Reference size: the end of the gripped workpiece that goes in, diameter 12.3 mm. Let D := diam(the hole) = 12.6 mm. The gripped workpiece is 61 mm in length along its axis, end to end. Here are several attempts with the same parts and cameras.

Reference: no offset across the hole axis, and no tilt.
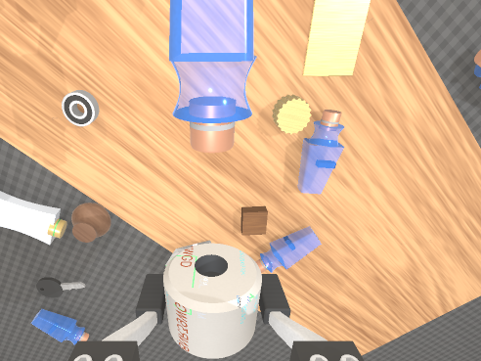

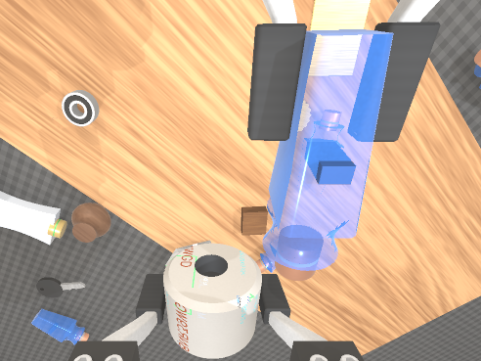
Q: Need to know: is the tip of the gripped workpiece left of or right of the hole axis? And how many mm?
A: Right, 28.0 mm
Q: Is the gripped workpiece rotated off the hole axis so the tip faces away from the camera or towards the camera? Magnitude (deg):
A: Away, 2.3°
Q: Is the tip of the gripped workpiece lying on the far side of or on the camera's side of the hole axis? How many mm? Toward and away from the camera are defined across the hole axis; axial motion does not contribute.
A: Camera's side, 8.7 mm
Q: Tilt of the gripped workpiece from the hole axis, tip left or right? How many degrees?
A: Right, 1.0°
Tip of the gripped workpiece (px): x=294, y=267

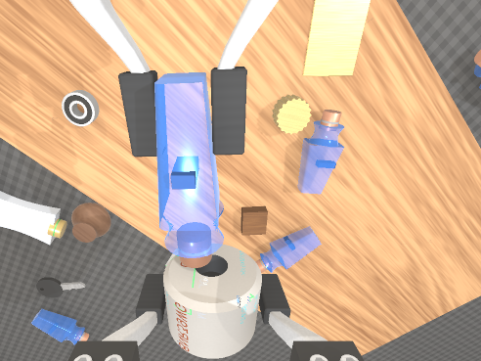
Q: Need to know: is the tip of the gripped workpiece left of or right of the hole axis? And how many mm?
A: Left, 5.8 mm
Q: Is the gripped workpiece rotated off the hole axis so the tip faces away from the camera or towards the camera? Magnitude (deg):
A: Away, 1.2°
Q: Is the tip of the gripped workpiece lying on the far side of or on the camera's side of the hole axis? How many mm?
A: Far side, 2.6 mm
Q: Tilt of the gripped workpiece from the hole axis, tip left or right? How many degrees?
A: Right, 1.9°
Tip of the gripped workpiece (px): x=195, y=257
